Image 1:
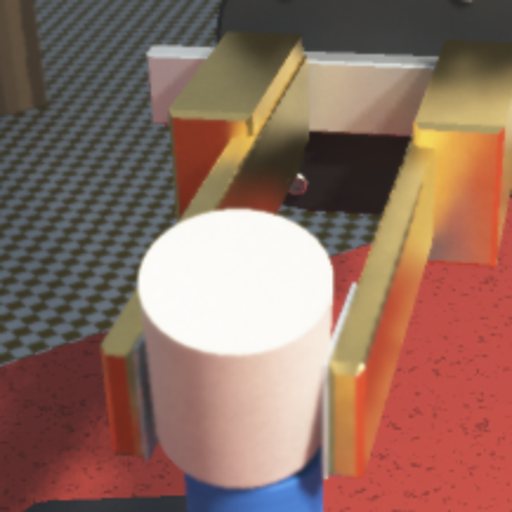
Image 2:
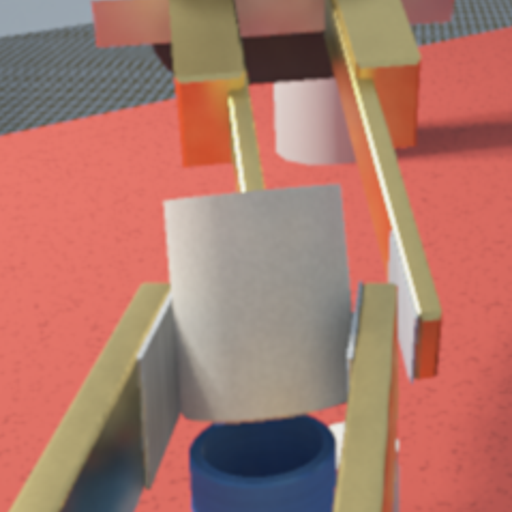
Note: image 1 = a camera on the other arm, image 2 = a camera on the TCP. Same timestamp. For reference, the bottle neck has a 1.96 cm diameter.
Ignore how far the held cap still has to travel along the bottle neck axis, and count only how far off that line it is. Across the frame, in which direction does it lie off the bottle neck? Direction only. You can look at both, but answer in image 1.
left
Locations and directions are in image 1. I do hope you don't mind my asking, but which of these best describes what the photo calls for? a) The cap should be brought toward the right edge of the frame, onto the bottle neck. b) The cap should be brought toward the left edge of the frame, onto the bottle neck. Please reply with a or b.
a
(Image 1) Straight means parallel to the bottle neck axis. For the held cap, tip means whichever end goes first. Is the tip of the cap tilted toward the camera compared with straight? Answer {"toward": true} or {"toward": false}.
{"toward": false}
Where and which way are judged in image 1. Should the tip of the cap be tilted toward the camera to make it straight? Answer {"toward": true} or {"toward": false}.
{"toward": true}
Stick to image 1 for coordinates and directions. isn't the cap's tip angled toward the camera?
no
